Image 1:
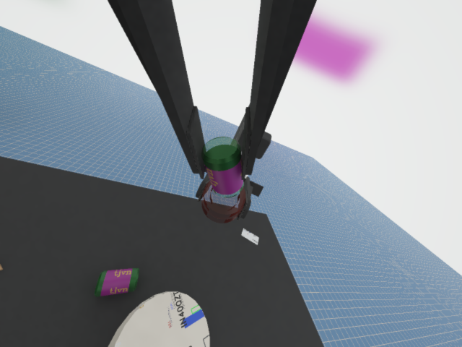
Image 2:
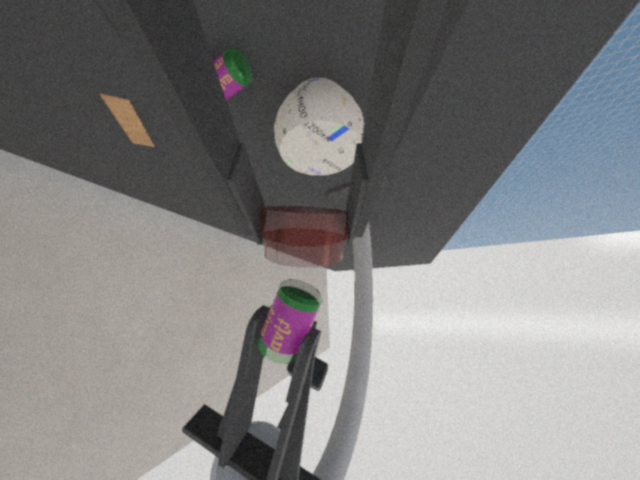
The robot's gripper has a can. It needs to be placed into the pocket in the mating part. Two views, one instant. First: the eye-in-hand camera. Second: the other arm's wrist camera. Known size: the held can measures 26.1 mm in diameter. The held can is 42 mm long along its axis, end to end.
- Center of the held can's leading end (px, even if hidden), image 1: (228, 185)
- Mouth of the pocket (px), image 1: (225, 193)
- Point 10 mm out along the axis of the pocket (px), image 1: (227, 189)
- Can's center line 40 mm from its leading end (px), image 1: (220, 149)
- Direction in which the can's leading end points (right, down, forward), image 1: [0.11, 0.65, 0.75]
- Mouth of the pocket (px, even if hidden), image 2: (303, 254)
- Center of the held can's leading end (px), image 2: (302, 288)
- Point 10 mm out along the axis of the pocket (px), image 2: (303, 271)
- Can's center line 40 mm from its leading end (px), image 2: (278, 346)
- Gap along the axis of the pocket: 21 mm
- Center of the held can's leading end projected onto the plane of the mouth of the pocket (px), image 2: (304, 252)
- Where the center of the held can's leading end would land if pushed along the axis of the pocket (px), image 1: (224, 196)
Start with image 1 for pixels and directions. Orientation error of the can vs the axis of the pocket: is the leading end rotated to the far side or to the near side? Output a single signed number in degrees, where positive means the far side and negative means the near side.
-2
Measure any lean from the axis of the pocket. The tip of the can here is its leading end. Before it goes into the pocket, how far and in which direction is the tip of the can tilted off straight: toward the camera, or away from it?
2° toward the camera
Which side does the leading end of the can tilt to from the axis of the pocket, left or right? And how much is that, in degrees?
Right, 19°
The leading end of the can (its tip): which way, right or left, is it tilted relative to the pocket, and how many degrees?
Right, 19°
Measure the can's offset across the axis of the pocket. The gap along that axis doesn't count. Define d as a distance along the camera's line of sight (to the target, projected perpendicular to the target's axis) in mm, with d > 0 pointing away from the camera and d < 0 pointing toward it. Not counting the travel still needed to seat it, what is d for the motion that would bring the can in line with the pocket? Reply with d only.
3
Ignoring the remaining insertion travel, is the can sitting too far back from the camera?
No.
